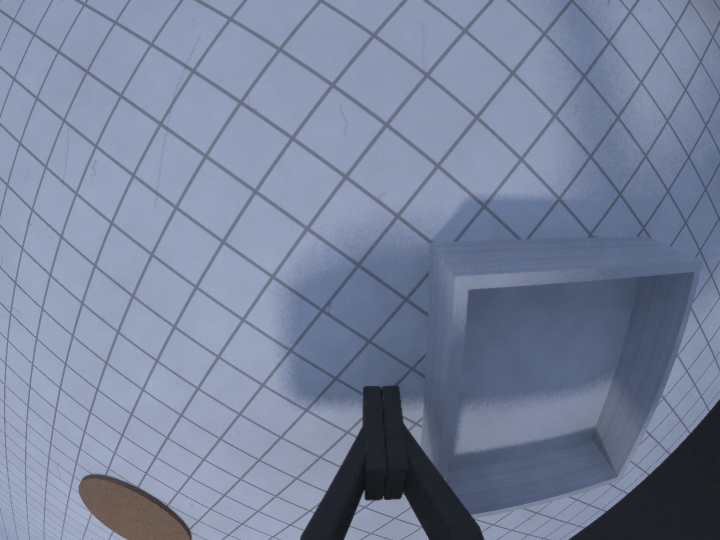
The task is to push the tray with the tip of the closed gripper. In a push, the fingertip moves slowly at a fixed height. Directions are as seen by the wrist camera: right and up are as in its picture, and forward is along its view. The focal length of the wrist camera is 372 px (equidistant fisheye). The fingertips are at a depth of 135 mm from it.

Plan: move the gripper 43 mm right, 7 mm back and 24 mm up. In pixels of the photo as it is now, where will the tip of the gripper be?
(499, 346)

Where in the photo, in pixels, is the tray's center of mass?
(547, 381)

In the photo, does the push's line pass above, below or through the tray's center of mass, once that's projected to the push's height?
Above it

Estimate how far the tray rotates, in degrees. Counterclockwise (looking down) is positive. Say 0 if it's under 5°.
-10
